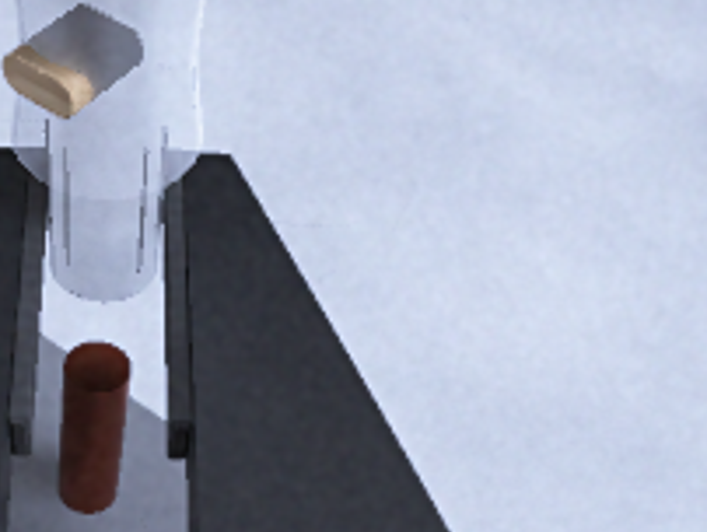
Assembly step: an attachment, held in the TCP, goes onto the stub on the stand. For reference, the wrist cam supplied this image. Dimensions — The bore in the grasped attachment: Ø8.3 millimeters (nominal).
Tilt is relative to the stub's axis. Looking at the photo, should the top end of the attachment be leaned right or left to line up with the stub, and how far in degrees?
Right, 2.1°

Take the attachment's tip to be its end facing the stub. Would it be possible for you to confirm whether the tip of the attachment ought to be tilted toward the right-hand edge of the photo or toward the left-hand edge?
It ought to be tilted toward the left-hand edge.

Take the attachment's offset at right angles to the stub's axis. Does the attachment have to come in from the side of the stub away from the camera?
Yes

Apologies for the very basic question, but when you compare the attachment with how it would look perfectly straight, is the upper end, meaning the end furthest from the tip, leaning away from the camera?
No

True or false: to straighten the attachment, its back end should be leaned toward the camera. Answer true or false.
false
